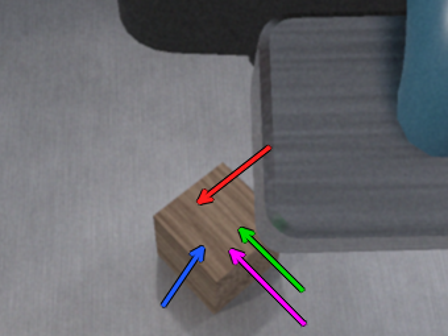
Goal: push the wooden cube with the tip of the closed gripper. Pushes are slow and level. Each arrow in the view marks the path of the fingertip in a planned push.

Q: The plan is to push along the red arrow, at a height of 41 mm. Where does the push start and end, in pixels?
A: From (268, 147) to (199, 201)

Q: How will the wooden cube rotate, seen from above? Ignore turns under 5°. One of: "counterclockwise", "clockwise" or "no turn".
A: counterclockwise
